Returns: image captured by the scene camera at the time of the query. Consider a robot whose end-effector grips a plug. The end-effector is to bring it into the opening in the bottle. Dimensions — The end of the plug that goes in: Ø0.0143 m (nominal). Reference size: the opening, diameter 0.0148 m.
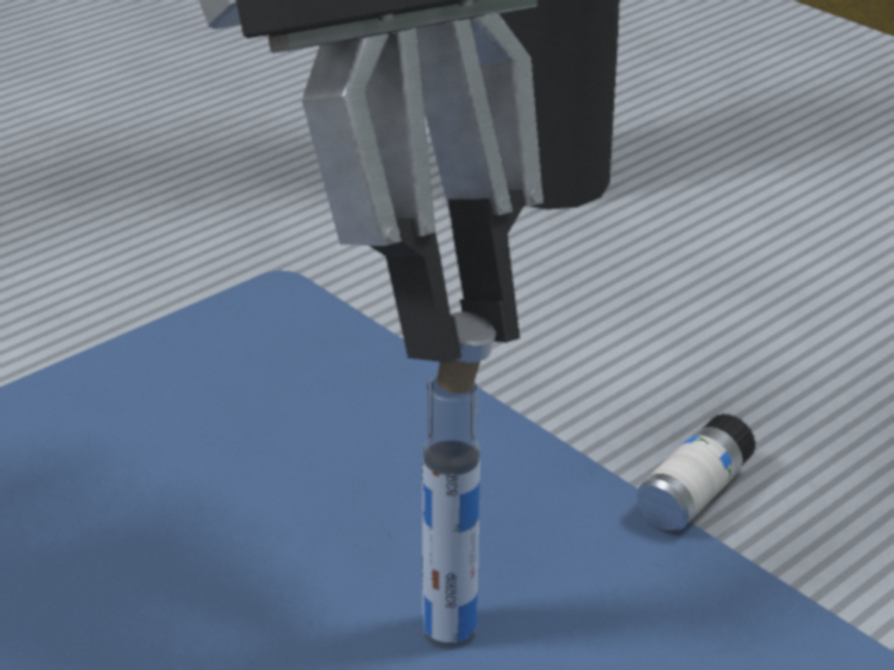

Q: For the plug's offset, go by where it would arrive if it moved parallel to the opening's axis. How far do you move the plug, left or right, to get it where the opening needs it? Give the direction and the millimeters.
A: 1.0 mm left
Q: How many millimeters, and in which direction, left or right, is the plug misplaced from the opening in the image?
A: 1.0 mm, right
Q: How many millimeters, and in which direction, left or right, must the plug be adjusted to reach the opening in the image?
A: 1.0 mm, left
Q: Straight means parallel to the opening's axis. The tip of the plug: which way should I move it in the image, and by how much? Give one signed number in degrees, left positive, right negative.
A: -11°
